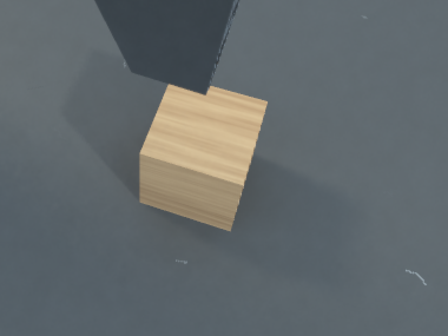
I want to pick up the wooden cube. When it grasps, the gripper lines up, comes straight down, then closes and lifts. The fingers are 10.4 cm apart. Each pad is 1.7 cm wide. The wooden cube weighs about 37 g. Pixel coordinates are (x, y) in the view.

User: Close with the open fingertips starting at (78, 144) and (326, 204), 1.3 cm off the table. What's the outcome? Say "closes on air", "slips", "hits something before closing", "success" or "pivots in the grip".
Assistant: success
